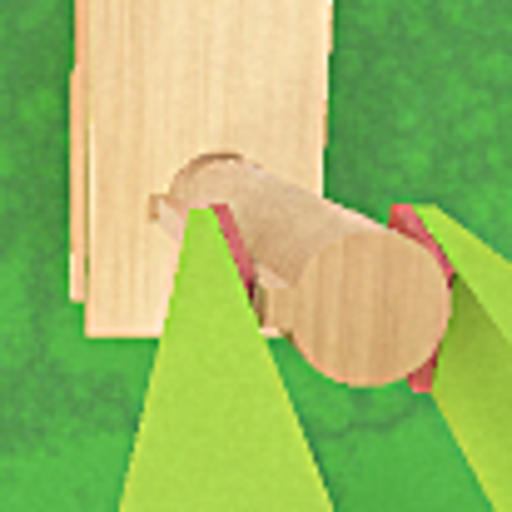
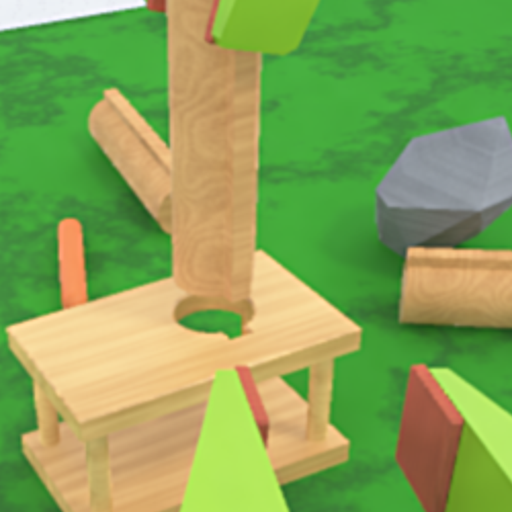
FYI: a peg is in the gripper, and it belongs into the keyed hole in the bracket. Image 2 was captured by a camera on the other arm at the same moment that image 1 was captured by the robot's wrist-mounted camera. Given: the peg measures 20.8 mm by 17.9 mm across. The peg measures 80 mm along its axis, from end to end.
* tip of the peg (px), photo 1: (229, 212)
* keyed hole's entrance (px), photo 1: (219, 205)
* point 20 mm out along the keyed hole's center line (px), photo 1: (242, 221)
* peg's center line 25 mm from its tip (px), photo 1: (261, 234)
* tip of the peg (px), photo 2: (213, 275)
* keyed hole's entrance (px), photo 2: (213, 309)
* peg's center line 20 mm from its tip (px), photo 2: (213, 193)
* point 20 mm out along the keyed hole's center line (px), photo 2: (213, 231)
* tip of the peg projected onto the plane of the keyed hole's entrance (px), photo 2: (213, 309)
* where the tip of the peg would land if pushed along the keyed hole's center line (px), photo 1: (219, 205)
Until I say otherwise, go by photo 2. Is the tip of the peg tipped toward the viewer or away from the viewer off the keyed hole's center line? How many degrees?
0.0°
